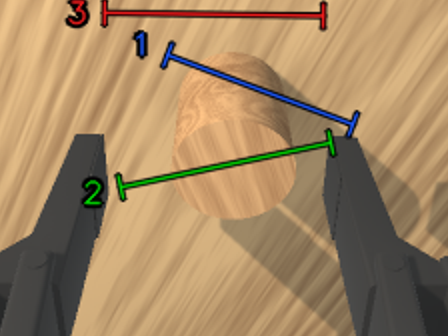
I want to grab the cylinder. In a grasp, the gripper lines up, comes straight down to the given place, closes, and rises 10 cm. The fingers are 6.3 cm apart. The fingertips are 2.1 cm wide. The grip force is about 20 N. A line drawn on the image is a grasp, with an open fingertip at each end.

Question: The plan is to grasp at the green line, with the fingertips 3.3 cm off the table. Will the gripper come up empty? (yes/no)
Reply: no
